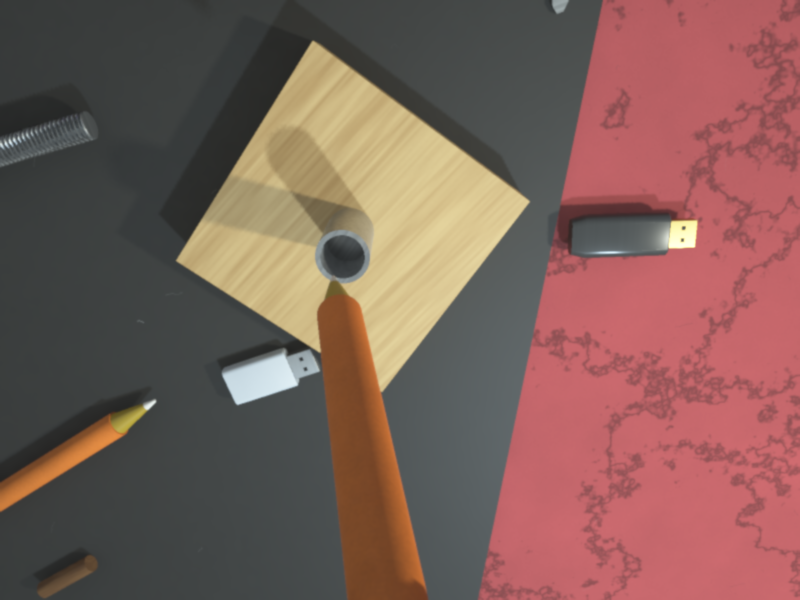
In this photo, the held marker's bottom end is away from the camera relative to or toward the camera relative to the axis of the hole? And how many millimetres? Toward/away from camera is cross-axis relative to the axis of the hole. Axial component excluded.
toward, 3.3 mm
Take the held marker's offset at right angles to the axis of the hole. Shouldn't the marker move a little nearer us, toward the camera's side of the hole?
No
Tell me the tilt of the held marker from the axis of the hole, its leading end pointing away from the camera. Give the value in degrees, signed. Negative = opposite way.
-7
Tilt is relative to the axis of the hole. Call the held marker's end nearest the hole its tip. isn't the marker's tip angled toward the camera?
yes
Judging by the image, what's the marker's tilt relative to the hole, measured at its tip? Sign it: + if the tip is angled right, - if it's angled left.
-12°
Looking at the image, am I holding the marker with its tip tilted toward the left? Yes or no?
Yes
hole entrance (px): (342, 257)
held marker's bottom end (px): (333, 277)
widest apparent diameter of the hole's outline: 45 px
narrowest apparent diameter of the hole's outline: 43 px
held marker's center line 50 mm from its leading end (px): (349, 372)
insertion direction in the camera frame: [0.00, -0.32, 0.95]
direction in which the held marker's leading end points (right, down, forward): [-0.16, -0.48, 0.86]
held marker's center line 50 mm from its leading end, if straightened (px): (312, 340)
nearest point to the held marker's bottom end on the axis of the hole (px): (332, 288)
